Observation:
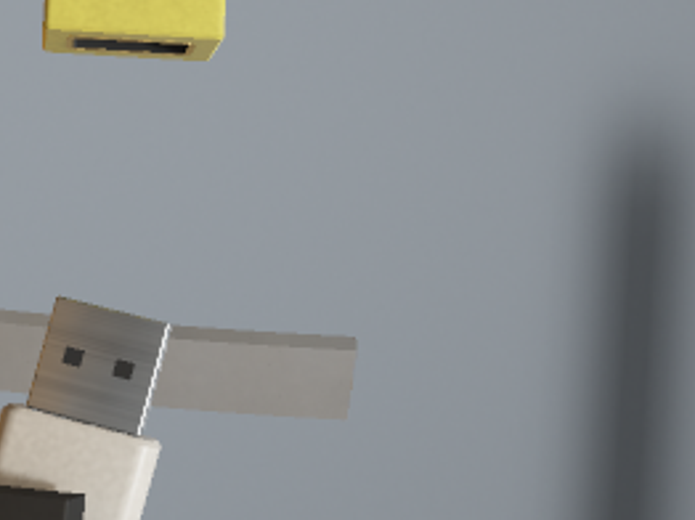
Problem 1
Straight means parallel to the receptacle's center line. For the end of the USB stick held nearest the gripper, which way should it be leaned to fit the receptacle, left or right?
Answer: right
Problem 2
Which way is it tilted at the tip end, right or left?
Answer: right
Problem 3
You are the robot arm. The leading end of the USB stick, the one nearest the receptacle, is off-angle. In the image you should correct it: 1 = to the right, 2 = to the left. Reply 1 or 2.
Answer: 2
